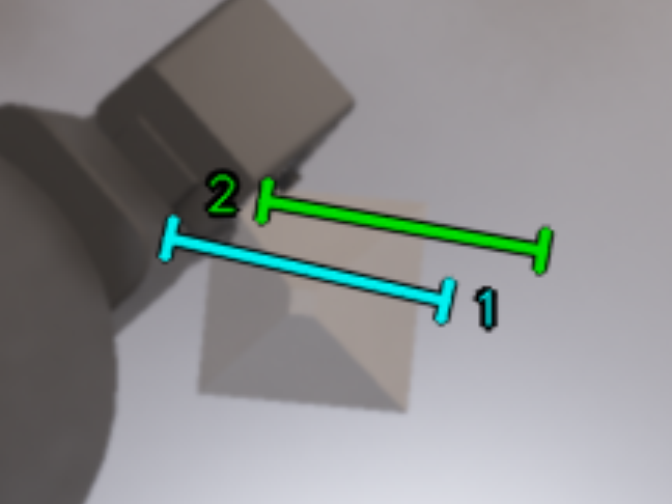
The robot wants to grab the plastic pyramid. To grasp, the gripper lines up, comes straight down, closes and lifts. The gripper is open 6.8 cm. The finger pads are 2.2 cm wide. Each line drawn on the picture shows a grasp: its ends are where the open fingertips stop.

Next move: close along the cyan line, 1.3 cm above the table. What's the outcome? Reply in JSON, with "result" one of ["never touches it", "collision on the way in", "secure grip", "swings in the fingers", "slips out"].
{"result": "slips out"}
